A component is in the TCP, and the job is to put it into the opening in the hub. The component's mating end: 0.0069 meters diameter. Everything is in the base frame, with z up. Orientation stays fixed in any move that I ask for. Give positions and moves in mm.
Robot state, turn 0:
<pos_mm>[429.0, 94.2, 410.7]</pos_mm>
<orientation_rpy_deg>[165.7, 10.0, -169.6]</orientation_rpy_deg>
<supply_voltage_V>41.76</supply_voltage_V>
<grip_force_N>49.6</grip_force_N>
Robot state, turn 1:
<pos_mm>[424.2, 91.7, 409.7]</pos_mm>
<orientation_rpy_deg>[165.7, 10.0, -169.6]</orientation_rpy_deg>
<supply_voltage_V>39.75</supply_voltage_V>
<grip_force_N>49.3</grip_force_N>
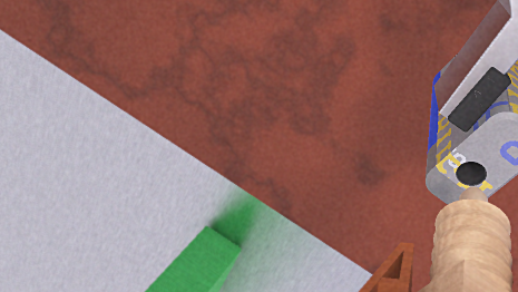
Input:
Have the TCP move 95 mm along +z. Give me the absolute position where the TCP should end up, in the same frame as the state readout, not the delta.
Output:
[424.2, 91.7, 504.7]
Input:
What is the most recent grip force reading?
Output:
49.3 N
